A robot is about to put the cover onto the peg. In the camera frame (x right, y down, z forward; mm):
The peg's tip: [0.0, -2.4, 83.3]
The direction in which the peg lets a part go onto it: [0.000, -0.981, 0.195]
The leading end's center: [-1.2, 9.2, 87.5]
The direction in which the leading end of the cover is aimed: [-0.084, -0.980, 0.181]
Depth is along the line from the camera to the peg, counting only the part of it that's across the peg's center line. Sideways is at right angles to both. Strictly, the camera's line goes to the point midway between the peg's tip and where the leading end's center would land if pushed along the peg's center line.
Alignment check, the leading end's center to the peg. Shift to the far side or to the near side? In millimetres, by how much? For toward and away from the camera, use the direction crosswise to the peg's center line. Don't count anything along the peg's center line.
near side, 6.5 mm

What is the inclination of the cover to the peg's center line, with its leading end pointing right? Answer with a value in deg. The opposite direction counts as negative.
-5

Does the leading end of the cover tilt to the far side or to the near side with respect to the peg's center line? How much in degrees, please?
near side, 1°

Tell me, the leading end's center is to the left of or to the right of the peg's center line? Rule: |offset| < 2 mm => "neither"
neither
